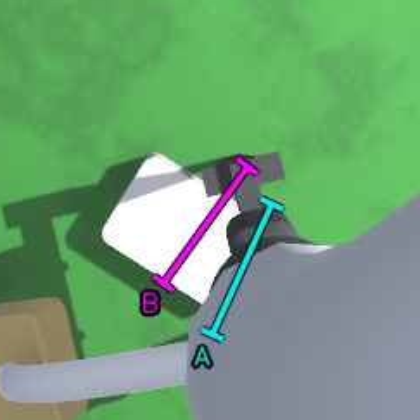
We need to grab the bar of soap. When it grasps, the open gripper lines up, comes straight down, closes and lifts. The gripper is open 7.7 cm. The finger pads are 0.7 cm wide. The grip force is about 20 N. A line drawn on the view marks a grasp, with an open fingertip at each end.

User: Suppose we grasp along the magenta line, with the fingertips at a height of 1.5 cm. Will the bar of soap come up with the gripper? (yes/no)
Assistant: yes
